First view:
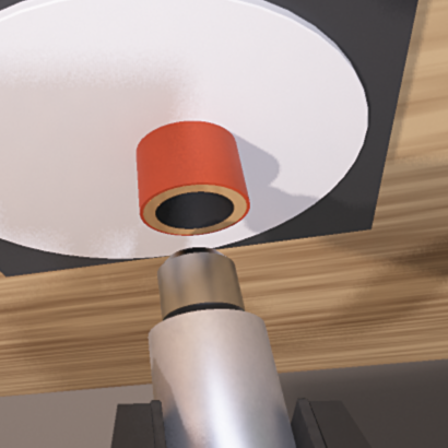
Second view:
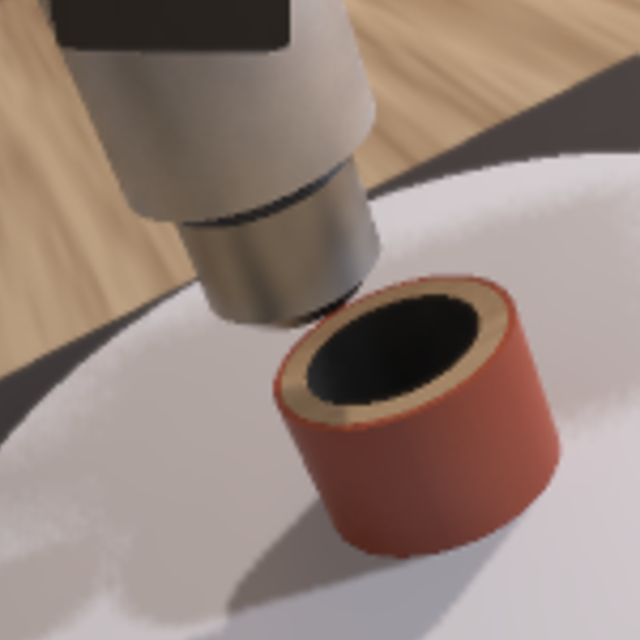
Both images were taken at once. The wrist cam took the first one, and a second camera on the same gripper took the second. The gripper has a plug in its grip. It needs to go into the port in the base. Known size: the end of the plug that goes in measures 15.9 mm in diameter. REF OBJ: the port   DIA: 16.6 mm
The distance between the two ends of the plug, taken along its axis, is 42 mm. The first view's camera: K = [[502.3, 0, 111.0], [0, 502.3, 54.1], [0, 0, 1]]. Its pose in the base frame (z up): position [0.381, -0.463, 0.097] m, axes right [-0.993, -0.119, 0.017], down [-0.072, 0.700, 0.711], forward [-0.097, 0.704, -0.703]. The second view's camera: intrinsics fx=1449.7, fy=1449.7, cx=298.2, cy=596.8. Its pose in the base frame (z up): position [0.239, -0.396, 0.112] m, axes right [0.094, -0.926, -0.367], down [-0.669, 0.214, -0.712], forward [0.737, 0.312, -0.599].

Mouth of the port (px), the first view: (194, 211)
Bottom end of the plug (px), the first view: (194, 259)
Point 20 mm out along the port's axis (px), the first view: (209, 313)
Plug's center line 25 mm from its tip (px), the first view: (218, 402)
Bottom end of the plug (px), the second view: (302, 293)
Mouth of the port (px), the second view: (391, 348)
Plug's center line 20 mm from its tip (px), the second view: (223, 81)
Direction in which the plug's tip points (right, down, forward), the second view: [0.31, 0.71, 0.63]
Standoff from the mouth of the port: 7.9 mm
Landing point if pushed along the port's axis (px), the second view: (333, 366)
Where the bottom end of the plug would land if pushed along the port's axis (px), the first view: (189, 223)
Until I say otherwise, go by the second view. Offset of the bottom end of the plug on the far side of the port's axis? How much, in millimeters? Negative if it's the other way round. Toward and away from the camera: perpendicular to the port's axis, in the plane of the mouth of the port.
1.3
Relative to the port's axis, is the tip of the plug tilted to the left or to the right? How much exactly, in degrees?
Left, 2.9°
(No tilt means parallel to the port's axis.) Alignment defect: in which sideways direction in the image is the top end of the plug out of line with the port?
Right
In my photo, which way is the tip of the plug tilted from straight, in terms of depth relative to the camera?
Away from the camera
